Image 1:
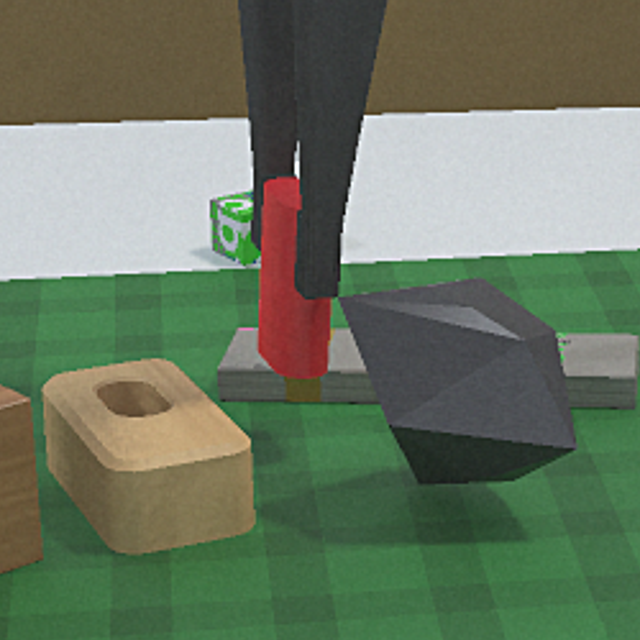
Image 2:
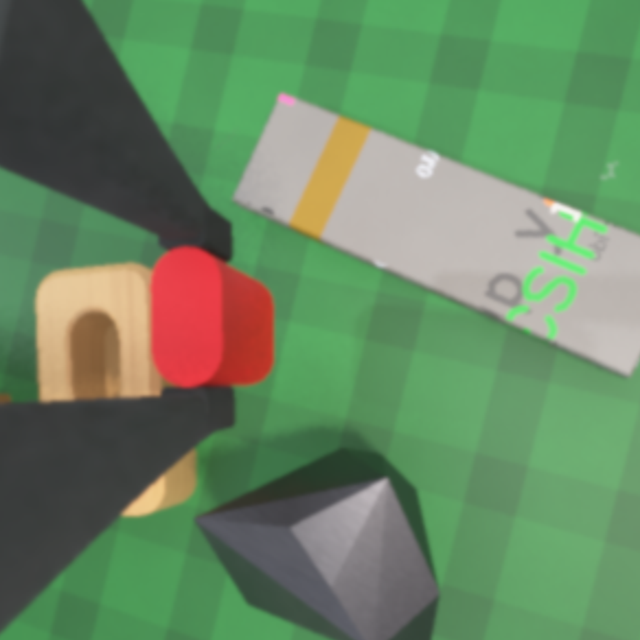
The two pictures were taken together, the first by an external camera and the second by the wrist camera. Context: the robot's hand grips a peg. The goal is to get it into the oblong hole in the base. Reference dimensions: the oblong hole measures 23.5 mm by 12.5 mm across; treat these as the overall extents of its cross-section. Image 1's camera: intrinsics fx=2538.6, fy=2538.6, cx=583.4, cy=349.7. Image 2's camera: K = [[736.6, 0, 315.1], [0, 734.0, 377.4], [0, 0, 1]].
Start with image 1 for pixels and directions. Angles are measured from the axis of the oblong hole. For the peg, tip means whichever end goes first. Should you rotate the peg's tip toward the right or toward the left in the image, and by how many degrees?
Toward the right, 5°
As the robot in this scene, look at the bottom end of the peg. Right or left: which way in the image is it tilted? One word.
left
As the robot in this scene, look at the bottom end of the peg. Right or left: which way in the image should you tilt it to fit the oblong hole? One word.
right
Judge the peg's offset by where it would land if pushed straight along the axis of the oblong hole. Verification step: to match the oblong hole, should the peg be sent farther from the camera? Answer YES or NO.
NO
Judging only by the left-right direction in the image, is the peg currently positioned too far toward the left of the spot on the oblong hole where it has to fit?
No
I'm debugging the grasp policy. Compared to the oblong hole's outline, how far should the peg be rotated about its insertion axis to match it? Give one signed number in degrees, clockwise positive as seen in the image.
-2°
